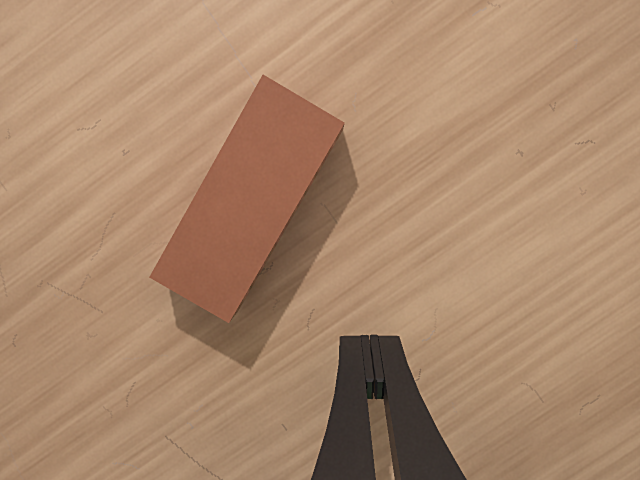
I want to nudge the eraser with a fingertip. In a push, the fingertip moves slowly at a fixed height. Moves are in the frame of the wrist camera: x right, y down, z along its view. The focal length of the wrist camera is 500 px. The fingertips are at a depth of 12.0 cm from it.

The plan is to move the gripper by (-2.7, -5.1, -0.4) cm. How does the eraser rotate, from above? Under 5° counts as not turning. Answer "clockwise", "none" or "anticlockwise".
anticlockwise
